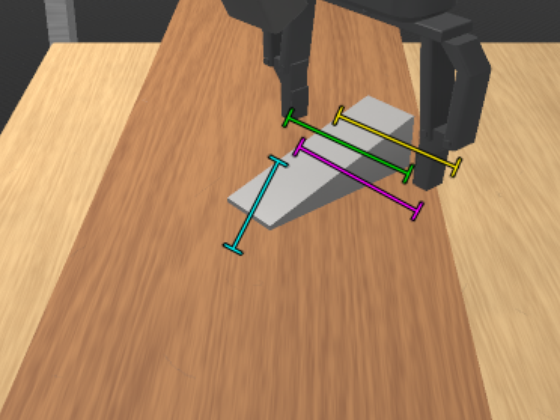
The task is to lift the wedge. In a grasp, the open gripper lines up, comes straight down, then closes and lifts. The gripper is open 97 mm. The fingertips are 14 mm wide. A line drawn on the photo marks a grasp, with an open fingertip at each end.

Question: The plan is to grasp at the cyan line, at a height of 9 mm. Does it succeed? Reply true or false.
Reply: false
